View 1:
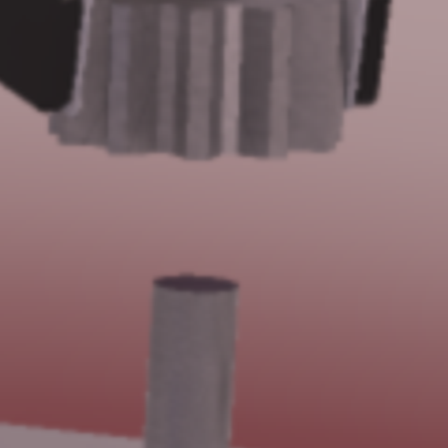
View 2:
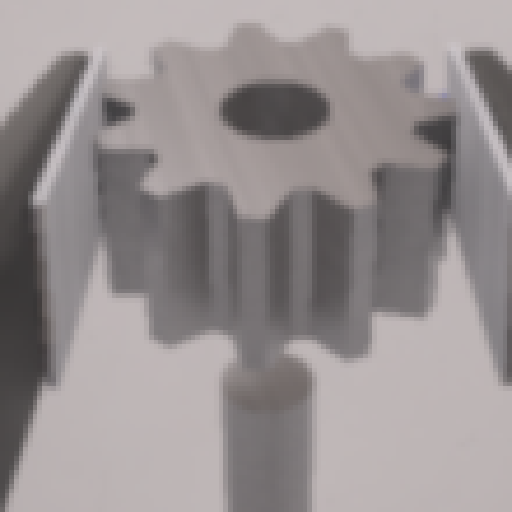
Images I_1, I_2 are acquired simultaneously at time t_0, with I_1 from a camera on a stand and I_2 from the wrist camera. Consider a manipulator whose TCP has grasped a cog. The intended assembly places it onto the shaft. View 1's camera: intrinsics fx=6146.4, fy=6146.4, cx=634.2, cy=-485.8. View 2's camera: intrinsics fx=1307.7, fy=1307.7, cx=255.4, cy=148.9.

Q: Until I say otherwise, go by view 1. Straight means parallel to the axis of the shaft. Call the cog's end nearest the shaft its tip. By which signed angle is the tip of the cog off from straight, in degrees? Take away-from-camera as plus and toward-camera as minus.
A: -2°
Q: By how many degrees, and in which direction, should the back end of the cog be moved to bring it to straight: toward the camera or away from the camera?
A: 2°, toward the camera
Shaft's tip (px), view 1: (195, 283)
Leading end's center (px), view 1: (195, 139)
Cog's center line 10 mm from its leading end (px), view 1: (198, 50)
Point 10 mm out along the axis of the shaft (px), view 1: (200, 195)
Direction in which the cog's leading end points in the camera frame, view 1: [-0.04, 1.00, 0.03]
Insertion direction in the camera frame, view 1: [-0.06, 1.00, 0.07]
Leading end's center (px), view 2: (275, 253)
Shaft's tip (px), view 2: (267, 380)
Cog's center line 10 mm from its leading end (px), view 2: (275, 168)
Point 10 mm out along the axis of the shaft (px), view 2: (266, 303)
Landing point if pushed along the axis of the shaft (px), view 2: (276, 382)
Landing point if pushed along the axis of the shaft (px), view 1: (187, 283)
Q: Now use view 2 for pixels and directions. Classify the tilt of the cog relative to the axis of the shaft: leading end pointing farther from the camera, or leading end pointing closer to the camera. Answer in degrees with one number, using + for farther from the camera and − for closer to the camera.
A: 2
